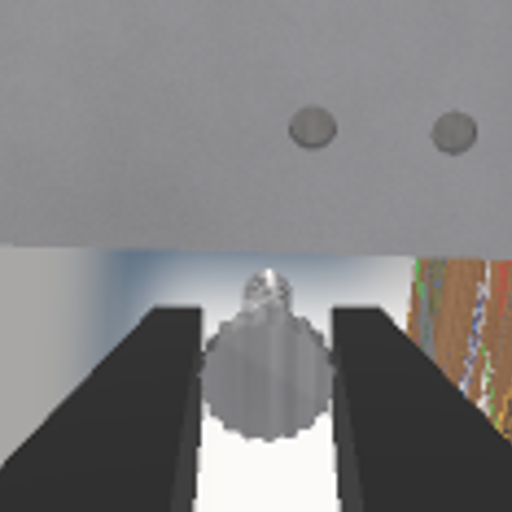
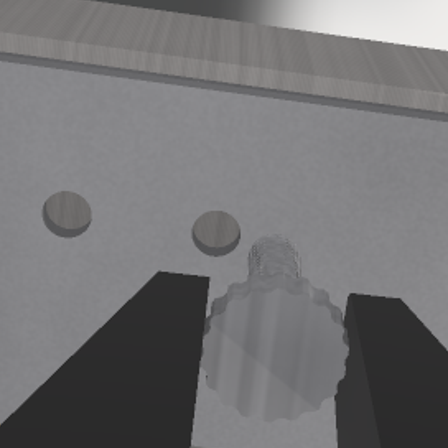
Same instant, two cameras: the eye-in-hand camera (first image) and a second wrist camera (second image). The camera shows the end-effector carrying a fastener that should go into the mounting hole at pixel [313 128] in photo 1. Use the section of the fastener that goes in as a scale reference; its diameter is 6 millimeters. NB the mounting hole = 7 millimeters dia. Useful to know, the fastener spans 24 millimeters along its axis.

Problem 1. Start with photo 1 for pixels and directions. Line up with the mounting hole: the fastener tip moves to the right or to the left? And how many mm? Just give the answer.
Right, 6 mm

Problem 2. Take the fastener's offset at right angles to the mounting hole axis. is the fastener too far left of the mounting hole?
yes

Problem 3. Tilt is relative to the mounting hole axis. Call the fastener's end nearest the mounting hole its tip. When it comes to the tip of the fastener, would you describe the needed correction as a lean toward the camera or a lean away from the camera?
Toward

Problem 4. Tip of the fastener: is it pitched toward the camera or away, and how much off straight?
Away, 2°

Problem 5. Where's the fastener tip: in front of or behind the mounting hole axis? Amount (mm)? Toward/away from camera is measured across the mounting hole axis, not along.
Behind, 10 mm

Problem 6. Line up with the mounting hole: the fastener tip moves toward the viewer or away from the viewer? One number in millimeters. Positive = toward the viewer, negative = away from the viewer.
10

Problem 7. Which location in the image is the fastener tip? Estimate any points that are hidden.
[266, 291]

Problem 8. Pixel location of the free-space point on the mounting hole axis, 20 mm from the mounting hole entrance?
[315, 174]

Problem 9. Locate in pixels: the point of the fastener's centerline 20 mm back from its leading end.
[266, 365]

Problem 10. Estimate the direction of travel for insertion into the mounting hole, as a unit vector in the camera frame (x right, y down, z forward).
[0.02, -0.43, 0.90]

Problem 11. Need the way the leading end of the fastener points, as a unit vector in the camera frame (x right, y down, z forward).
[0.00, -0.39, 0.92]

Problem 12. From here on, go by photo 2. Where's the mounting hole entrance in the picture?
[216, 233]

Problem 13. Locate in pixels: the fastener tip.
[274, 256]

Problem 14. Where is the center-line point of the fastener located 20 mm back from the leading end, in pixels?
[274, 336]

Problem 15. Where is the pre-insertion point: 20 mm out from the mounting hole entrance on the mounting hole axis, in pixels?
[213, 287]

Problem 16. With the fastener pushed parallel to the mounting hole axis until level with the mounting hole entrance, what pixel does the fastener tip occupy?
[267, 168]

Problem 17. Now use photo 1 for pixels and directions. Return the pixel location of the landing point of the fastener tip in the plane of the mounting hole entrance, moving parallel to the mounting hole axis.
[272, 193]

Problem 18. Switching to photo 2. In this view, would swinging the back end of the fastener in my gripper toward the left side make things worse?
Yes

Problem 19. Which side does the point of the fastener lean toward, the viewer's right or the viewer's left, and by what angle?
The viewer's right, 2°

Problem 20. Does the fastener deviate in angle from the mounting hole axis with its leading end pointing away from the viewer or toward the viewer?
Toward
